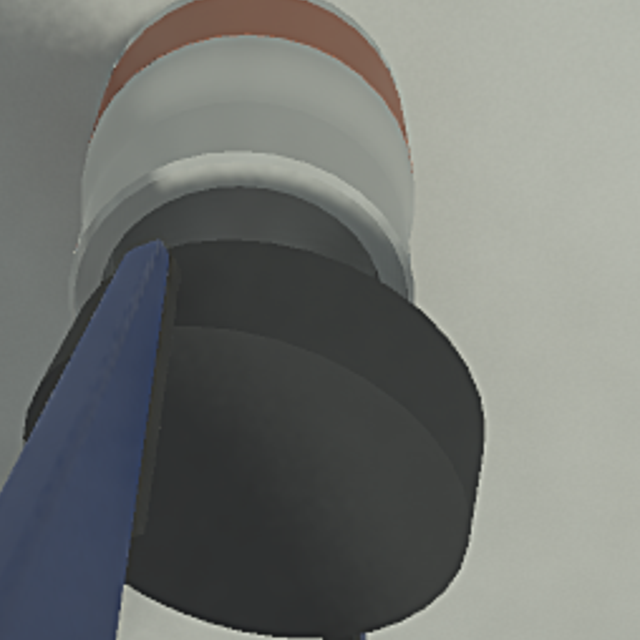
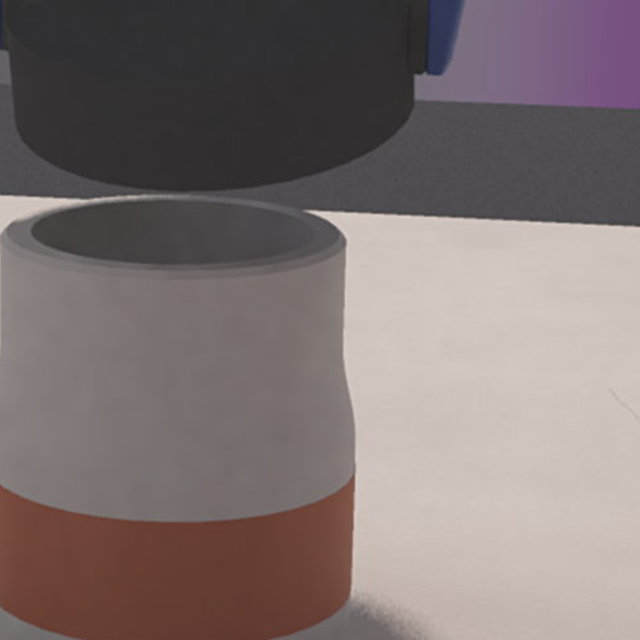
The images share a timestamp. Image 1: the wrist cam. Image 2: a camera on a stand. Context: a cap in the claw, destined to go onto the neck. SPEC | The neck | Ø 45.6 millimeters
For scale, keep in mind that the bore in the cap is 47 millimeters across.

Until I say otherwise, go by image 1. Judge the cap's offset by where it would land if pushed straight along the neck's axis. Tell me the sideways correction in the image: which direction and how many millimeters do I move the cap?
Left, 4.2 mm
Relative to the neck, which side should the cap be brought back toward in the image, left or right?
Left
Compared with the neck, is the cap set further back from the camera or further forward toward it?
Further back
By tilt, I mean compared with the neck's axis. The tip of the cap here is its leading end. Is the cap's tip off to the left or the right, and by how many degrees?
The right, 13°
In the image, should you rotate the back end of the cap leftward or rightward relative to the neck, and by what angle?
Rightward, 13°
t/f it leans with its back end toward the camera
false
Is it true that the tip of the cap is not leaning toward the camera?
No
